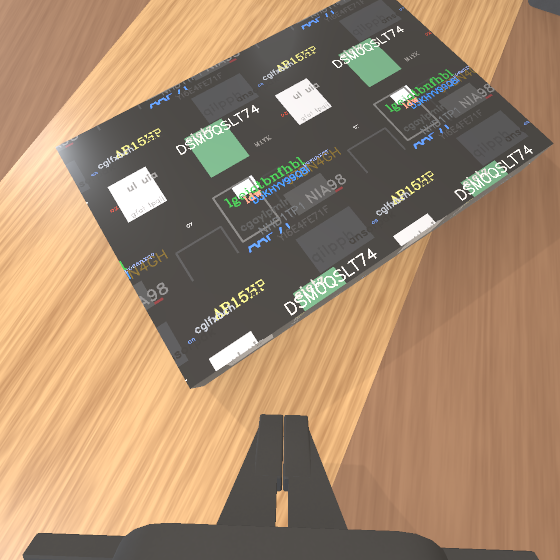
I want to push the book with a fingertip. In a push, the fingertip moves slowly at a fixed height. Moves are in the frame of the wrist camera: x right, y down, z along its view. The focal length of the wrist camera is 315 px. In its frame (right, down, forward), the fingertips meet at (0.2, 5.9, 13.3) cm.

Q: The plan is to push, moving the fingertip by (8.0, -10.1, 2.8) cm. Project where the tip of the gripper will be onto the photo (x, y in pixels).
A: (440, 197)

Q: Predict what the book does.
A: It slides, and turns counterclockwise by about 10° (seen from above).

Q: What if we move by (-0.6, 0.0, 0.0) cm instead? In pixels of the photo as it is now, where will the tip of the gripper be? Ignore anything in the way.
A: (268, 420)

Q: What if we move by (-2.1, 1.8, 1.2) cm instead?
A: (238, 448)
